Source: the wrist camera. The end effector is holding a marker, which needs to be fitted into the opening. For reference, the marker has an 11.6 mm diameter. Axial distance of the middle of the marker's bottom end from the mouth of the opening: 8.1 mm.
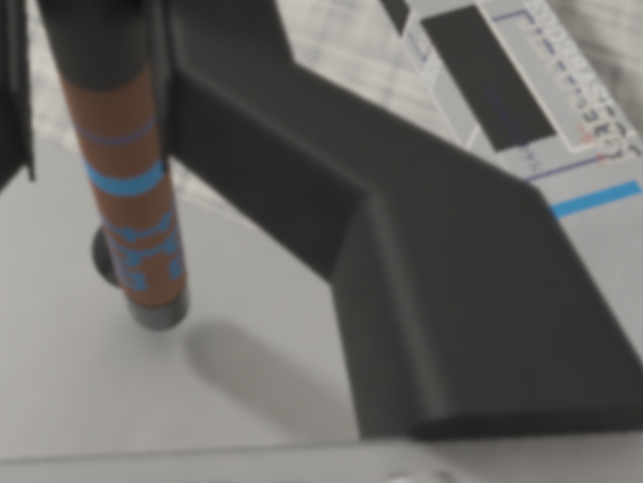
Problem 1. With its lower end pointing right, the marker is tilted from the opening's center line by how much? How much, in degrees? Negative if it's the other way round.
+4
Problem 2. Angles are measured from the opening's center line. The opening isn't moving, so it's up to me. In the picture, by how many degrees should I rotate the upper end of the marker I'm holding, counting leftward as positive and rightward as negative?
-4°
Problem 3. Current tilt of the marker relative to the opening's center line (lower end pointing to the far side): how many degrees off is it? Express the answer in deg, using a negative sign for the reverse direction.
+1
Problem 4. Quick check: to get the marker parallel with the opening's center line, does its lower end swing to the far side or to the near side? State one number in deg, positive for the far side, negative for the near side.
-1
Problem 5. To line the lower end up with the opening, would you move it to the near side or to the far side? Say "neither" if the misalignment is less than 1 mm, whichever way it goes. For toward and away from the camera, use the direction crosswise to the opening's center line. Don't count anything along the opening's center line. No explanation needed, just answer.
Far side
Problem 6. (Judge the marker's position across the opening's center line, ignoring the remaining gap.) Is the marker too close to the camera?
Yes.
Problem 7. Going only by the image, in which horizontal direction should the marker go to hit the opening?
Leftward
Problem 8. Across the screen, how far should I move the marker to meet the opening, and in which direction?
4.8 mm to the left
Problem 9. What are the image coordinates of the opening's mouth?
(131, 250)
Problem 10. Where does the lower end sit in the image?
(158, 299)
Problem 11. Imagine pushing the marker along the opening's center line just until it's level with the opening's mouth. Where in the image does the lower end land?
(158, 313)
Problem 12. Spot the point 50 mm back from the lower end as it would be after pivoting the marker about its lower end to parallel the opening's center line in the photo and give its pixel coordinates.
(160, 182)
